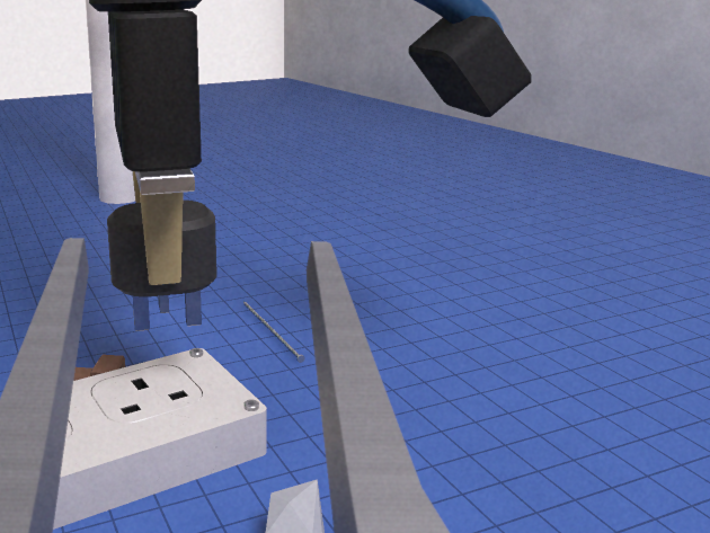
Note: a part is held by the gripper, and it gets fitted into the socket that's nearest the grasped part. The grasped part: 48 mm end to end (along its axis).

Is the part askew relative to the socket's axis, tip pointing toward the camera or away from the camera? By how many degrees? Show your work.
If it were straight, the part would be seen about 65° from end-on
It's seen about 65° from end-on
Its top leans 65 - 65 = 0°
Answer: 0°
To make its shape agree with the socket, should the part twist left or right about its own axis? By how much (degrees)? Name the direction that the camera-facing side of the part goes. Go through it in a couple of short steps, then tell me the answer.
Across its tip, its midline runs from (133, 319) to (197, 313)
Matched to the socket, that would run from (135, 324) to (194, 309)
So it's rolled about 18° left
Answer: Right, 18°
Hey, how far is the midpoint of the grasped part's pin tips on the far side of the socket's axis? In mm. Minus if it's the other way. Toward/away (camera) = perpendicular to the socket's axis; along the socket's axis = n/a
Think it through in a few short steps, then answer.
Tip at (165, 316), socket at (146, 391)
Gap along the axis ≈ 32.1 mm
Pushed straight in, it lands at (168, 382)
Its miss has a component of 7.9 px away from the camera
Scale that way ≈ 1.19 px/mm
Offset = 7.9 / 1.19 = 6.6 mm
Answer: 6.6
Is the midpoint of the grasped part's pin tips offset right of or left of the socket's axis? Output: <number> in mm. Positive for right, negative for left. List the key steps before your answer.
Tip at (165, 316), socket at (146, 391)
Gap along the axis ≈ 32.1 mm
Pushed straight in, it lands at (168, 382)
Its miss has a component of 23.1 px right
Scale that way ≈ 2.26 px/mm
Offset = 23.1 / 2.26 = 10.2 mm
Answer: 10.2
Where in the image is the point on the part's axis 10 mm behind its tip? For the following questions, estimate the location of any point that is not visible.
(164, 295)
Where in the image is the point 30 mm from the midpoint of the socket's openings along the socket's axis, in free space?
(142, 329)
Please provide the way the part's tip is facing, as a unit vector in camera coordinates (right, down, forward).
[0.03, 0.96, 0.28]
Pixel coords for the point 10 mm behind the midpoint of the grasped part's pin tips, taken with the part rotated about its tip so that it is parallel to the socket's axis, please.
(164, 295)
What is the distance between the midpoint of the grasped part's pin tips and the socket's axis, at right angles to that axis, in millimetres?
12.2 mm
